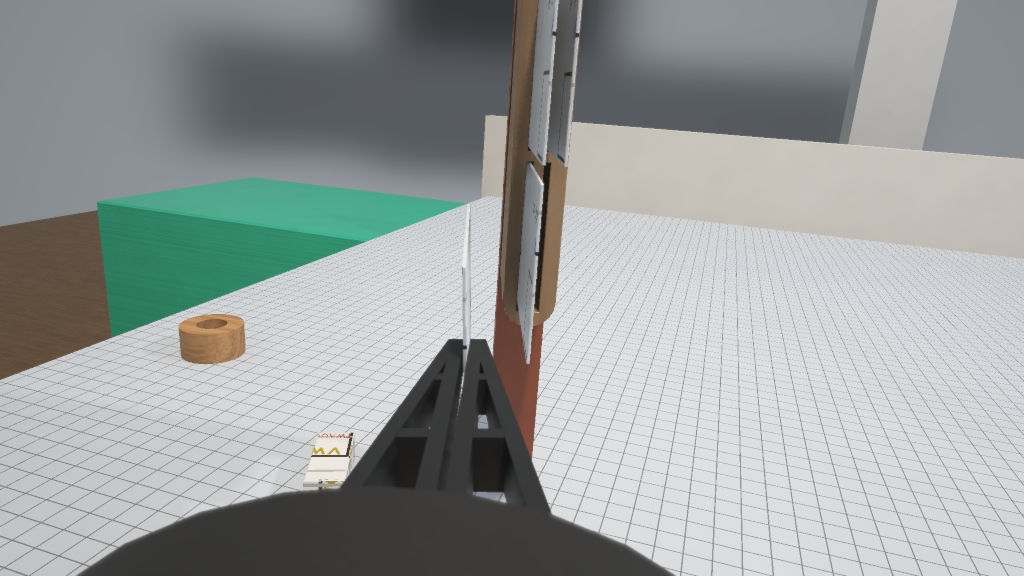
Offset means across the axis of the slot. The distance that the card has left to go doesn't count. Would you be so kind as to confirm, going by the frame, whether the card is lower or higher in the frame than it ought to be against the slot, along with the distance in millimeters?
Lower, 13.3 mm
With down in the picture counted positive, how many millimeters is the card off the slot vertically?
13.3 mm
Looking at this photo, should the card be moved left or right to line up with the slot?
It should be moved right.
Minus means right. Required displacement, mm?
-26.3 mm
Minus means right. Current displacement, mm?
26.3 mm
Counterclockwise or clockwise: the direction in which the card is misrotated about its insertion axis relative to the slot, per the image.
counterclockwise
